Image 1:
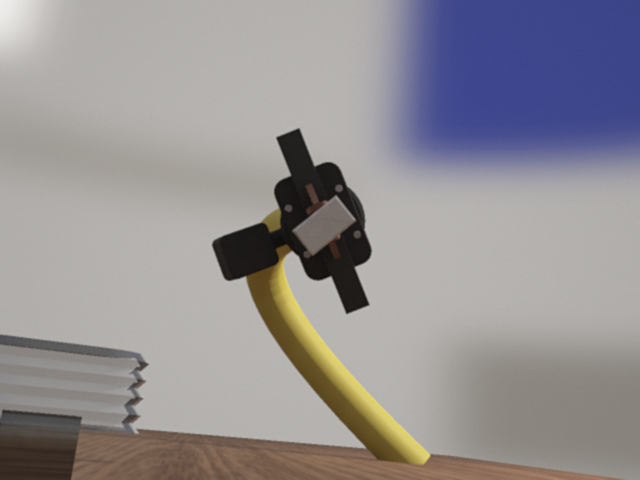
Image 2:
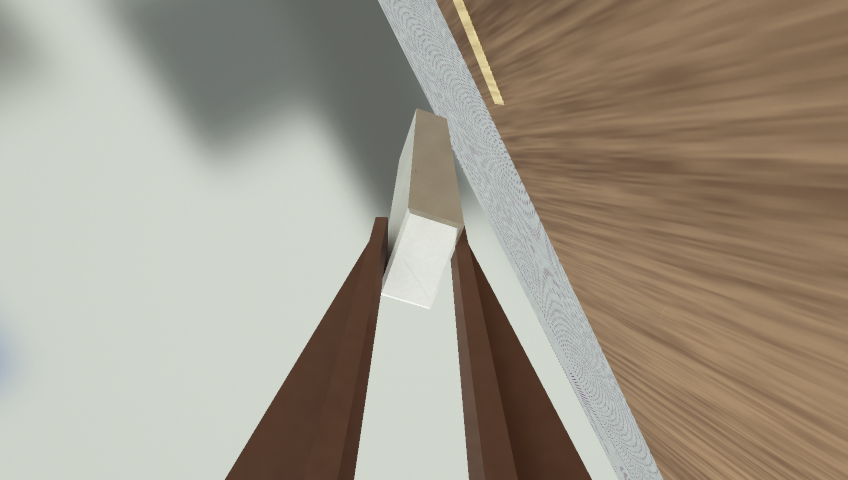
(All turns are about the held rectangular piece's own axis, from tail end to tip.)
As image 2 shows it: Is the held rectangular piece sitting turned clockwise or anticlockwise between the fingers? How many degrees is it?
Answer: 17° clockwise

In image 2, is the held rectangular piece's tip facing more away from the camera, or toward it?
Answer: Away

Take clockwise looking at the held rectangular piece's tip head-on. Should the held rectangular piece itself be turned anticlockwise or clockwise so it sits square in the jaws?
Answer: Clockwise
